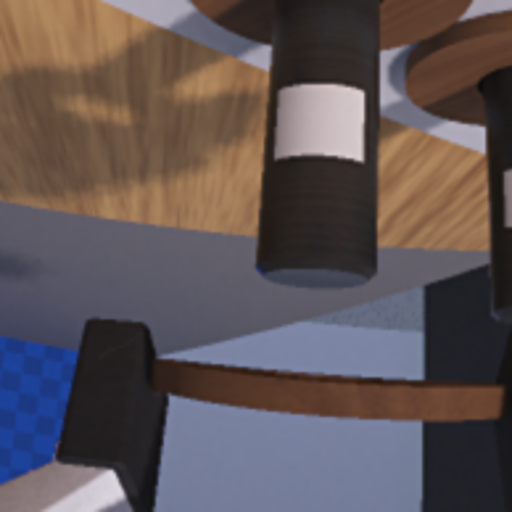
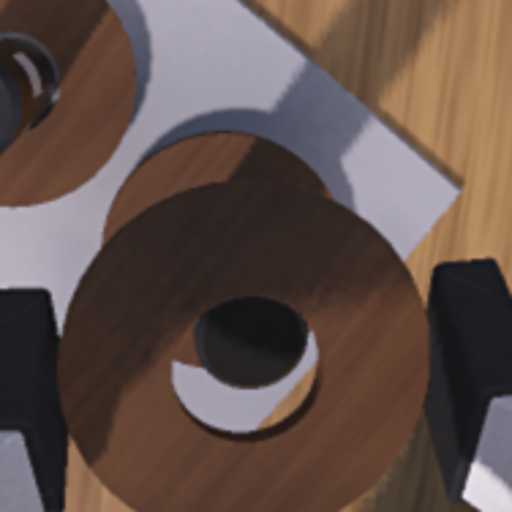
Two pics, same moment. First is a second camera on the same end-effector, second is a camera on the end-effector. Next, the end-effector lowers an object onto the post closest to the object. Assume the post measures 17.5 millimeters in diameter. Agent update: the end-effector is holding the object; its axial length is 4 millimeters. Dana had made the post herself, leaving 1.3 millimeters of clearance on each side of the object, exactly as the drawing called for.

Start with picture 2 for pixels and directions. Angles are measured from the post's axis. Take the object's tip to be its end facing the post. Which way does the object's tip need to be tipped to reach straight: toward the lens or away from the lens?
Toward the lens, by 5°.
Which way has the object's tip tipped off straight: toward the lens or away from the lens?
Away from the lens, by 5°.
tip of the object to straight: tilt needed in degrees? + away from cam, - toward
-5°
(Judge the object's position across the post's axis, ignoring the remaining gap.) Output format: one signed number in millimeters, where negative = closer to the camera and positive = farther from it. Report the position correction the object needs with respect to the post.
2.9
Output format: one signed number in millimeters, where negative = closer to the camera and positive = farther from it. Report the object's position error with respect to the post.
-2.9
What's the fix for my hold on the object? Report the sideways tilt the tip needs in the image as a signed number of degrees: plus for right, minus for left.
4°
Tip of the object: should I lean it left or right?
Right.
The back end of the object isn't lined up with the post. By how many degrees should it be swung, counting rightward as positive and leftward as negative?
-4°
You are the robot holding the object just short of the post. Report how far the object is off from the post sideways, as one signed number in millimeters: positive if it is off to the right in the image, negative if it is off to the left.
-2.1 mm
